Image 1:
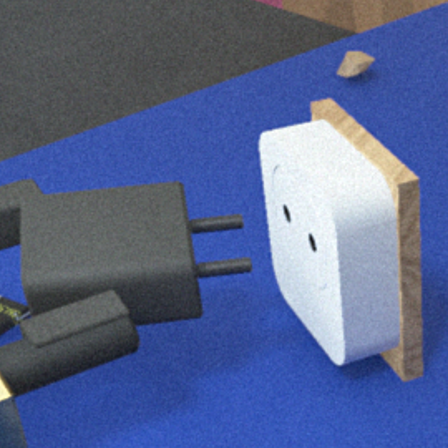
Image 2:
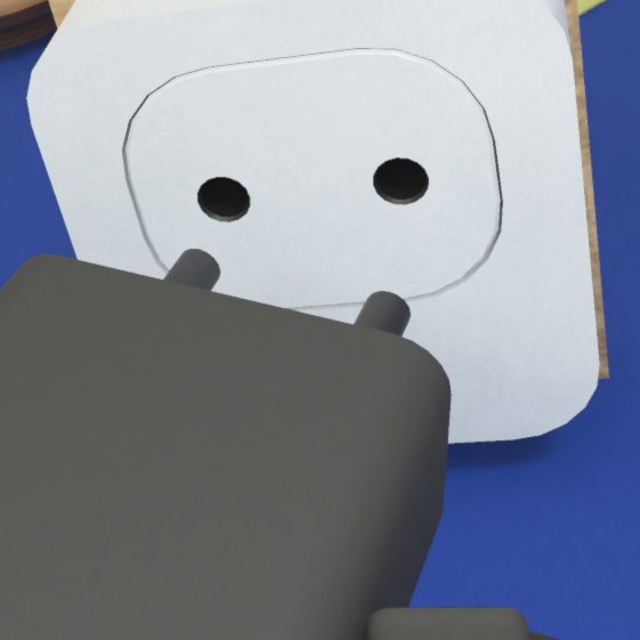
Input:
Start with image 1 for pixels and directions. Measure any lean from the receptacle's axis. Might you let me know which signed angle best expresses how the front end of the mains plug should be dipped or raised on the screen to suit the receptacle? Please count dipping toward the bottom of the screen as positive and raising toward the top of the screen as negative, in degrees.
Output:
-8°
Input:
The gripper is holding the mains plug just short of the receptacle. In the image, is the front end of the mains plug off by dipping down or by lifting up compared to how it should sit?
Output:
down
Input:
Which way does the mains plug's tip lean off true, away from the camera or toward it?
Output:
Toward
